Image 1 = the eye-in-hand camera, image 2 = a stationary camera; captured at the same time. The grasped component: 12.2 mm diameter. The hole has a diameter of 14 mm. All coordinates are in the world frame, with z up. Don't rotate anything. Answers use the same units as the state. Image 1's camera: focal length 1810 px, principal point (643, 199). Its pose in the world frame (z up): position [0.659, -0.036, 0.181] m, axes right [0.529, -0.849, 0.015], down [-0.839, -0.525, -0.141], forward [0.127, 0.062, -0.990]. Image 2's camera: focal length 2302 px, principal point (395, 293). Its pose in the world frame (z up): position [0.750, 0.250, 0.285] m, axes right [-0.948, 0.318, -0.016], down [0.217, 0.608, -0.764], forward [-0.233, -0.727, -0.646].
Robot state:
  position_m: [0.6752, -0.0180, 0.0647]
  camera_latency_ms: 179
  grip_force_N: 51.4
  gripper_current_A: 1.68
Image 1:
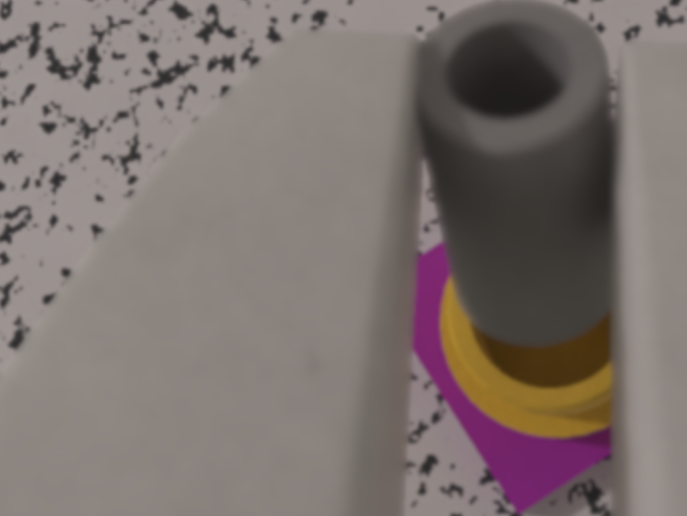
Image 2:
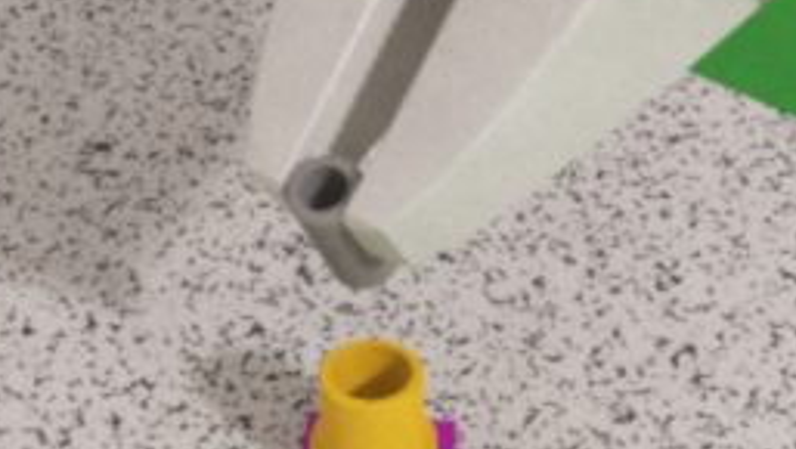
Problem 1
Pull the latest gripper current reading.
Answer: 1.68 A

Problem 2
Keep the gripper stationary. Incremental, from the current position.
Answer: [0.0000, 0.0000, 0.0000]
